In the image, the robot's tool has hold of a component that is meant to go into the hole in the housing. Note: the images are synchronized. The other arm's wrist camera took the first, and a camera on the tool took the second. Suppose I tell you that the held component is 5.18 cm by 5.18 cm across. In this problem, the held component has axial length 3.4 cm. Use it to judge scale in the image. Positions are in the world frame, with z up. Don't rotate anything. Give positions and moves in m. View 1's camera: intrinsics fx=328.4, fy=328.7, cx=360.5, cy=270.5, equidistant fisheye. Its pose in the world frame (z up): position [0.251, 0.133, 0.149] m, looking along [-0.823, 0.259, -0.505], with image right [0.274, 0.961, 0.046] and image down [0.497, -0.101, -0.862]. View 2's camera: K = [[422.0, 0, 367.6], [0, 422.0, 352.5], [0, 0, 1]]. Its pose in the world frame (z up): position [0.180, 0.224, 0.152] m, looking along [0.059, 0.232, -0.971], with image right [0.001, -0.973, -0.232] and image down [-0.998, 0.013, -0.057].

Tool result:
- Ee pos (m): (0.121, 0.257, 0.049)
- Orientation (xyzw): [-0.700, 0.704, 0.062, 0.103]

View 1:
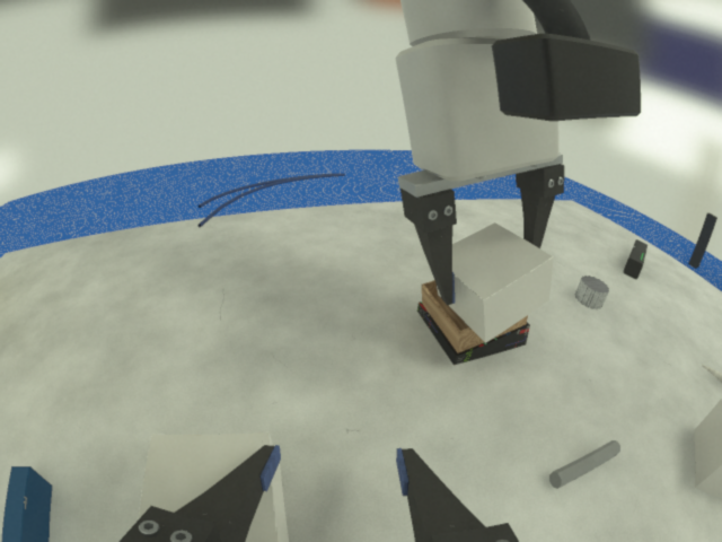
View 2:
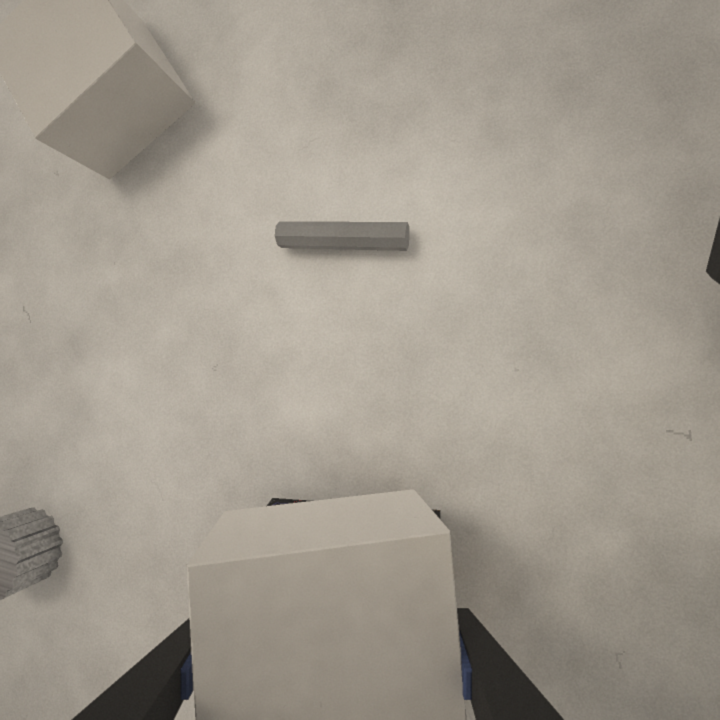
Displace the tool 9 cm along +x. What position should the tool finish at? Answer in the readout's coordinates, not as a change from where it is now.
(0.211, 0.257, 0.049)
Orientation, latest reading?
[-0.700, 0.704, 0.062, 0.103]
